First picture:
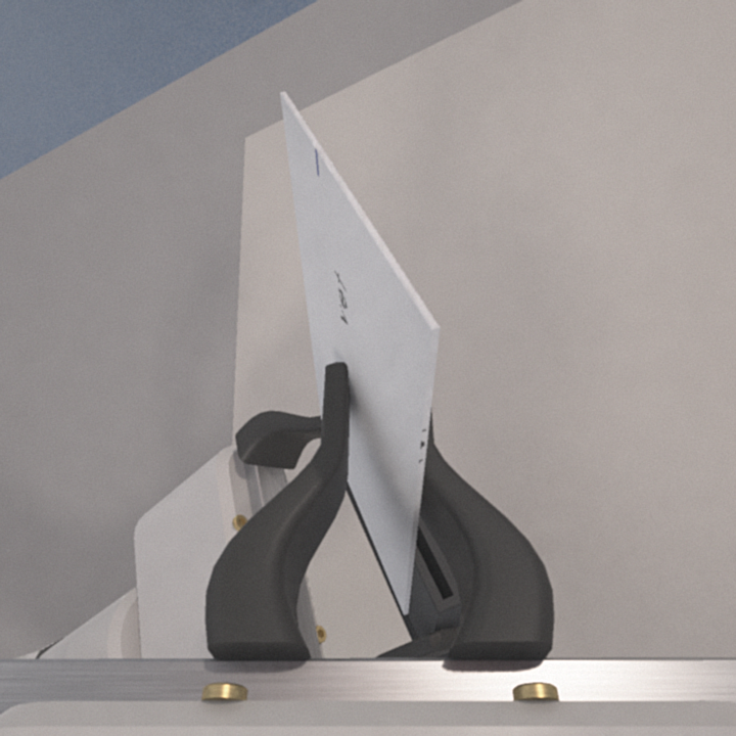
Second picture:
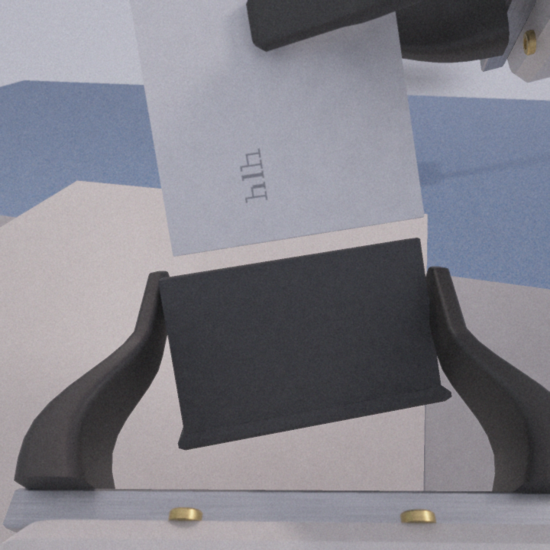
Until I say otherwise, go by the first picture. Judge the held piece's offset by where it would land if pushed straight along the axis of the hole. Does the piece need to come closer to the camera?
No.

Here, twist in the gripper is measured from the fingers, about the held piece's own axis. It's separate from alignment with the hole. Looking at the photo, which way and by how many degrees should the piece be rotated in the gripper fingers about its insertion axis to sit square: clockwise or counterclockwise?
clockwise, 21.6°

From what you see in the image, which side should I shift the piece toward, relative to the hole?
The right

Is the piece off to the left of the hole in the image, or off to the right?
It's off to the left.
